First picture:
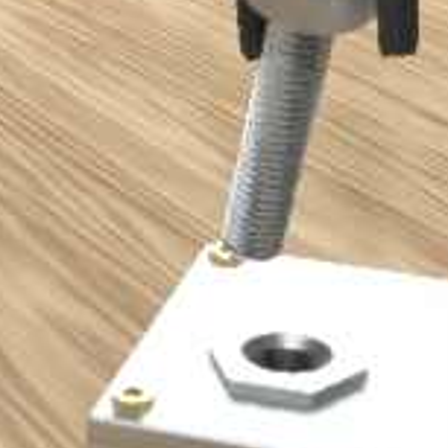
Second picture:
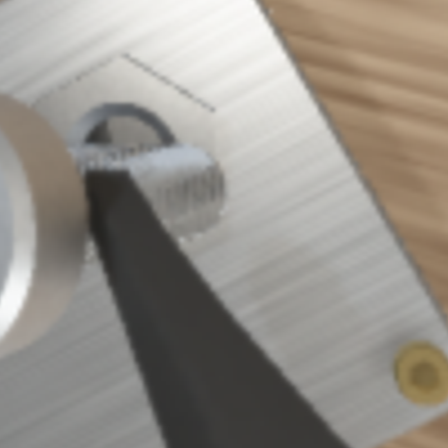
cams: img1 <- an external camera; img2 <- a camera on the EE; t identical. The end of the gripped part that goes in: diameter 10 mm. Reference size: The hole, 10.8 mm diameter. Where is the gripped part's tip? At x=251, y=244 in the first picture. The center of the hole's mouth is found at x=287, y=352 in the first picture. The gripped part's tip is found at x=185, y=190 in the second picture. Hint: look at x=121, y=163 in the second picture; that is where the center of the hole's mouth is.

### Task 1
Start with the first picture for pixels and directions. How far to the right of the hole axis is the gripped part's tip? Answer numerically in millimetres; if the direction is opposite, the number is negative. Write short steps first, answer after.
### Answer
Tip at x=251, y=244, hole at x=287, y=352
Gap along the axis ≈ 15.8 mm
Pushed straight in, it lands at x=246, y=333
Its miss has a component of 42.1 px to the left
Scale that way ≈ 6.34 px/mm
Offset = 42.1 / 6.34 = 6.6 mm
Answer: -6.6

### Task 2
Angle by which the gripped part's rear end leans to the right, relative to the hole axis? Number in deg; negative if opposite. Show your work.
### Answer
Tip at x=251, y=244
30 mm back along its center line: x=287, y=91
If it were straight, that would be at x=262, y=61
The difference has a component of 26.9 px to the right
At about 6.81 px/mm, that's 26.9 / 6.81 = 4.0 mm
Its rear end leans asin(4.0 / 30) = 8° that way, so its tip points to the left
Answer: 8

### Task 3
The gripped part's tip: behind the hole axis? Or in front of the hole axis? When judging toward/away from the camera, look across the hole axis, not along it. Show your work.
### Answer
Tip at x=251, y=244, hole at x=287, y=352
Gap along the axis ≈ 15.8 mm
Pushed straight in, it lands at x=246, y=333
Its miss has a component of 15.8 px away from the viewer
Scale that way ≈ 2.84 px/mm
Offset = 15.8 / 2.84 = 5.6 mm
Answer: Behind

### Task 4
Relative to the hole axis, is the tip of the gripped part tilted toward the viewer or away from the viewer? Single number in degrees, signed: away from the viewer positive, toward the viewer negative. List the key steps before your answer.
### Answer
If it were straight, the gripped part would be seen about 66° from end-on
It's seen about 50° from end-on
Its rear end leans 66 - 50 = 16° toward the viewer, so its tip points away from the viewer
Answer: 16
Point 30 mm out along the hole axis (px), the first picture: x=299, y=175
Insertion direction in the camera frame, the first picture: [-0.03, 0.90, 0.43]
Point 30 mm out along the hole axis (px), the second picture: x=88, y=217
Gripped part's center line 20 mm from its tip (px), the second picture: x=113, y=200
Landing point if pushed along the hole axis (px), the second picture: x=192, y=164

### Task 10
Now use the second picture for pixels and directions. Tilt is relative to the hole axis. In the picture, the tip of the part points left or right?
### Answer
right

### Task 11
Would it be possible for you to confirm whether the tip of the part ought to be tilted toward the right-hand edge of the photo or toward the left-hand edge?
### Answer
It ought to be tilted toward the left-hand edge.
